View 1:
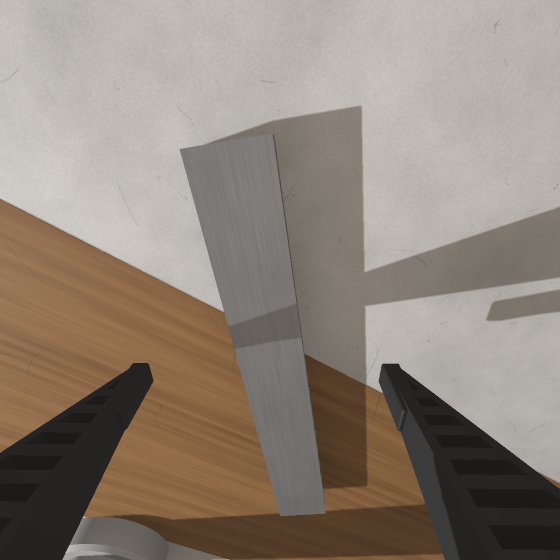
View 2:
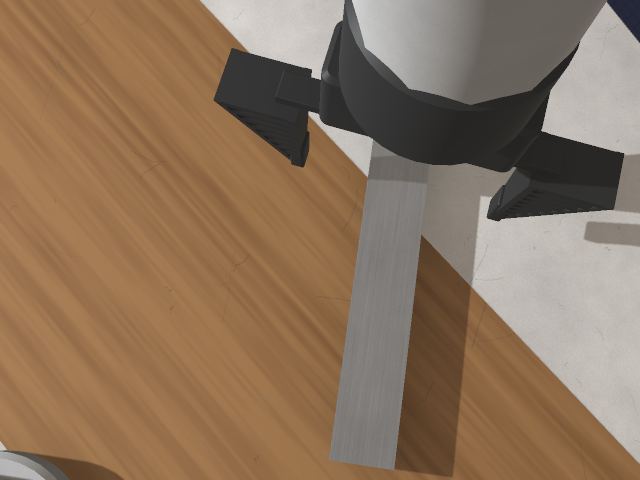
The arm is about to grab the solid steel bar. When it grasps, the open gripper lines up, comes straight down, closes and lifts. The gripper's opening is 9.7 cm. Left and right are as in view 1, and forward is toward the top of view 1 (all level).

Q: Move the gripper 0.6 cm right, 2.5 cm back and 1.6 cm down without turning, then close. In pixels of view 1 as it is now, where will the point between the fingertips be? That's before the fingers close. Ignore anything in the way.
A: (279, 385)

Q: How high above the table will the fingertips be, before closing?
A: 1.1 cm

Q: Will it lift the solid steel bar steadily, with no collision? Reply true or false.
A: true

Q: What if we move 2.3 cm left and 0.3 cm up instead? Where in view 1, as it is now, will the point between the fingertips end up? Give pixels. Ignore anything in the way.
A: (208, 375)

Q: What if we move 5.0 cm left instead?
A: (147, 370)

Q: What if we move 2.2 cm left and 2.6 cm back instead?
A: (218, 414)
